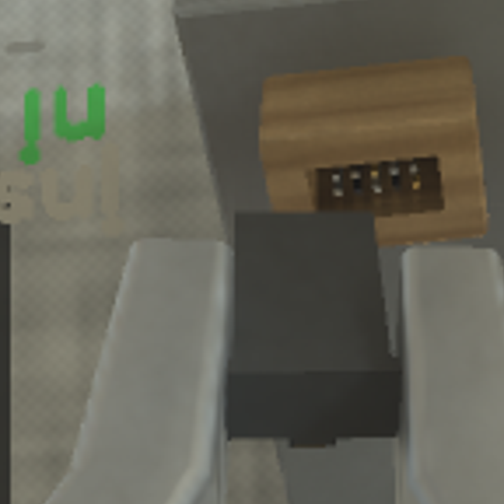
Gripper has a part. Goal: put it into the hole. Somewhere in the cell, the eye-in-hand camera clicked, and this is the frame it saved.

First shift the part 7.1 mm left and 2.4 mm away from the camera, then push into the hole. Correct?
Not yet. That move goes the wrong way. Swing the part's rear end 3° left and 6° away from the camera, pivoting on its tip. Twist it 10° counterclockwise, as seen from its rear end. Move the part 7.1 mm right and 2.4 mm away from the camera. Then slide it straight in.

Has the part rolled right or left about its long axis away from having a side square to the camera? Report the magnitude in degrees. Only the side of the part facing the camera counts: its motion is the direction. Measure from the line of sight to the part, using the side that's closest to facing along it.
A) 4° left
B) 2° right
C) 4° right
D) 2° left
C

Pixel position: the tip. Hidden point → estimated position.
(303, 238)

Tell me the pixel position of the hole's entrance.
(376, 190)

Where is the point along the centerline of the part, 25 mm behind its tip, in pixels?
(313, 396)

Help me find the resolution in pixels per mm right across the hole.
9.9

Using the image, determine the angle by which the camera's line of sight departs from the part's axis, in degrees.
32°

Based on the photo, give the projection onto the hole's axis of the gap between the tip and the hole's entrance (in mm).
11.4 mm

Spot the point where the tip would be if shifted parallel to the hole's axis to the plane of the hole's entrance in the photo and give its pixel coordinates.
(306, 169)

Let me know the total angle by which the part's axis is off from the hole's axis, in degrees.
7°
